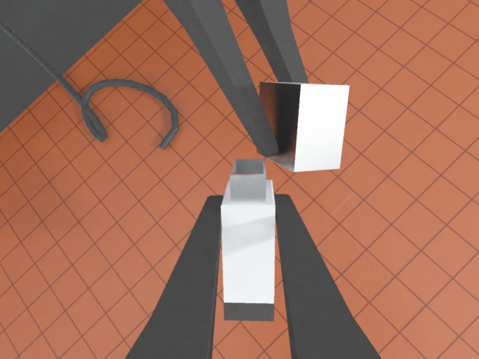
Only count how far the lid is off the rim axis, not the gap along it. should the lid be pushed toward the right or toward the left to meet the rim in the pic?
toward the left
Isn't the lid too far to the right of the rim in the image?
Yes
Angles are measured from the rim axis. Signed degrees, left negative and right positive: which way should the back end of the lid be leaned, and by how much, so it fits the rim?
-3°
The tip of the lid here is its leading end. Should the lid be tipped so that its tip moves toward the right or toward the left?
Its tip should move toward the right.
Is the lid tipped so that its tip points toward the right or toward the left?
Its tip points toward the left.
